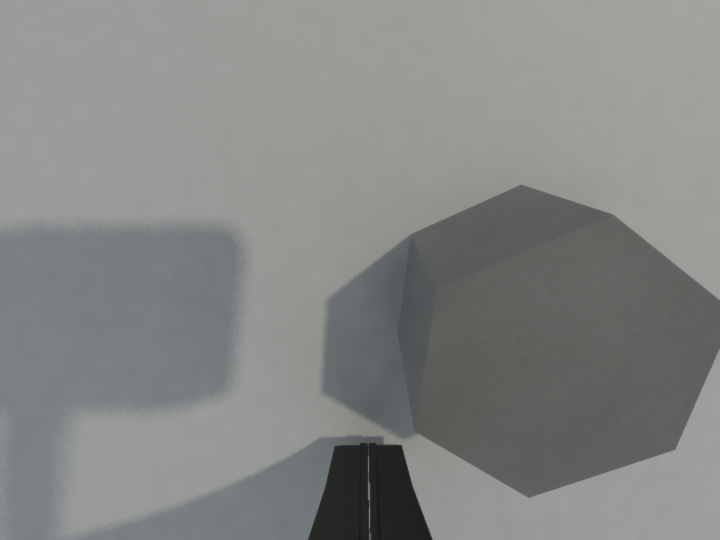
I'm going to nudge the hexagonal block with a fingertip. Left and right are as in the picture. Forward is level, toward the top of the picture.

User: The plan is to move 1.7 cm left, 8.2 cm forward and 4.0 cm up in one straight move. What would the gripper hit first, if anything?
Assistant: Nothing

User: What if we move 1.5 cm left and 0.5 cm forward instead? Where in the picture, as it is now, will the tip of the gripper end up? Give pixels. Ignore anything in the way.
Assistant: (310, 441)

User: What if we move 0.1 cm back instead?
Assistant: (368, 460)
